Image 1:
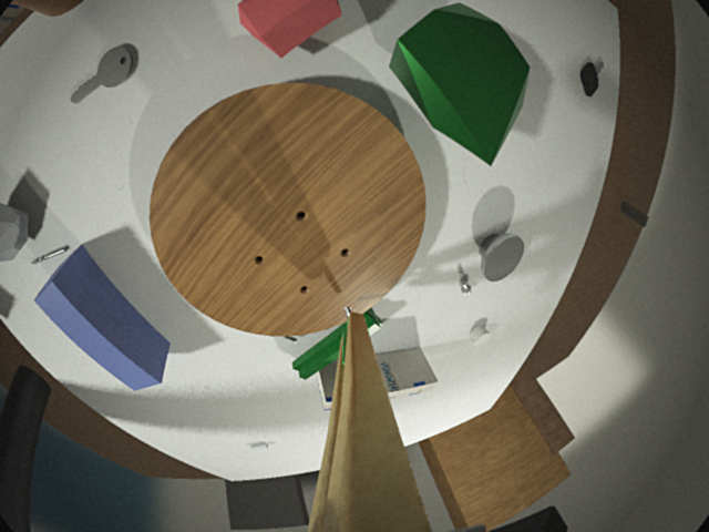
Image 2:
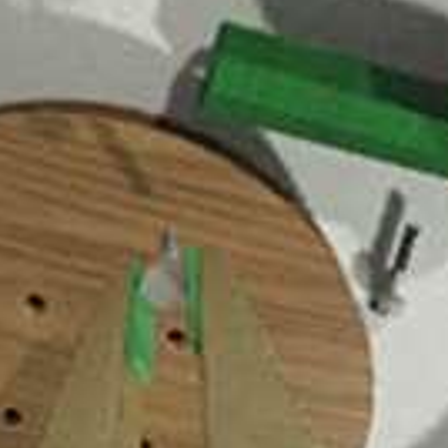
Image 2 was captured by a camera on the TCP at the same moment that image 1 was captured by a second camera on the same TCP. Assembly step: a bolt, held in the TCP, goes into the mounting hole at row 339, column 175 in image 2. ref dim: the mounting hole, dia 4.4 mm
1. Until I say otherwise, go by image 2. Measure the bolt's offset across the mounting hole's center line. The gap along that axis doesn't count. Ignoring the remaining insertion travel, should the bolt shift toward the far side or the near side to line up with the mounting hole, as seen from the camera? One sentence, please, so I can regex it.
It should shift toward the far side.

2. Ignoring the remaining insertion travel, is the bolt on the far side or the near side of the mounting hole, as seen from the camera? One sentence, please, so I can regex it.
It is on the near side.

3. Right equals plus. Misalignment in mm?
-2.8 mm

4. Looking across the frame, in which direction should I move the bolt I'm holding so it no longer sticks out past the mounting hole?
To the right.
